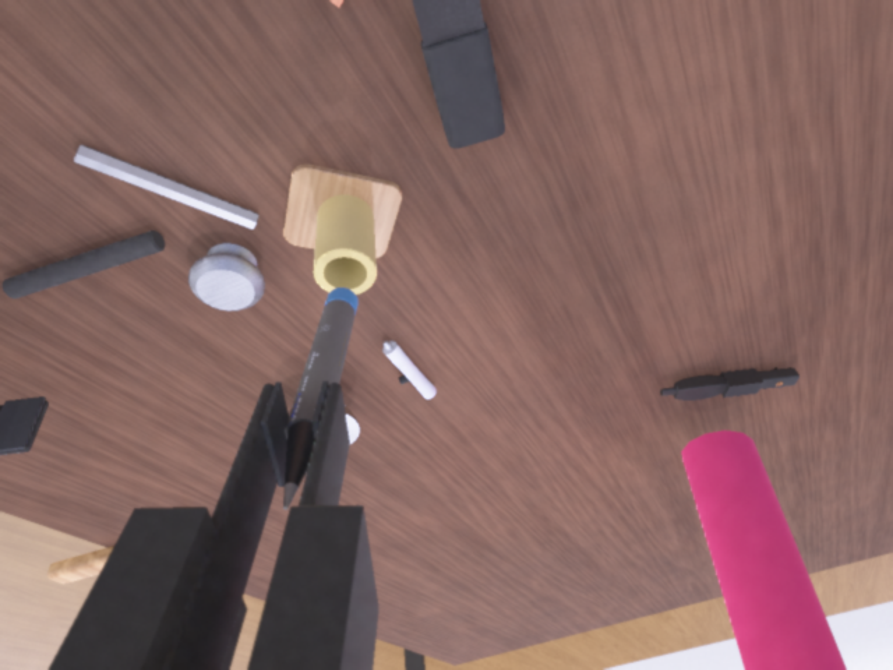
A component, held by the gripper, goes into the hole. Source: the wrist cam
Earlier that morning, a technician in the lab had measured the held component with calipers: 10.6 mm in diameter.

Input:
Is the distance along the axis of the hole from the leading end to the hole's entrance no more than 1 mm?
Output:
No

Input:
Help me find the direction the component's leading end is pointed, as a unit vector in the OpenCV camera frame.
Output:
[0.00, -0.58, 0.82]

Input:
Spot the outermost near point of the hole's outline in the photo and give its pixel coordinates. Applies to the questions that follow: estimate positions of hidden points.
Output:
[345, 257]

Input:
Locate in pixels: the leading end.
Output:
[343, 299]

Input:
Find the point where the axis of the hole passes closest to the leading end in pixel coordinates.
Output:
[345, 309]

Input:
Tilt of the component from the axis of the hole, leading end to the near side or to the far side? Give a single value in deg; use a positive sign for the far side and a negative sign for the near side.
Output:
12

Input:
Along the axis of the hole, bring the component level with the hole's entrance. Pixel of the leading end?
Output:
[343, 263]

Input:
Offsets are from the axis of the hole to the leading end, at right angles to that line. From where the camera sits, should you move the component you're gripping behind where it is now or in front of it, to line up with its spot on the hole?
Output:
Behind

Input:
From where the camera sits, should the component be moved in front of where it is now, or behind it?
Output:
behind

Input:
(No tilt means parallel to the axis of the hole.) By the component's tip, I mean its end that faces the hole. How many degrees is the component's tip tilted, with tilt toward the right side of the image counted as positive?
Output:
8°

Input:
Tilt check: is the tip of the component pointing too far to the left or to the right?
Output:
right

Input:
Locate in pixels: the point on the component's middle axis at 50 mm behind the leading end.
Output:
[316, 395]

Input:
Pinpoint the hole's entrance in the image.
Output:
[345, 273]
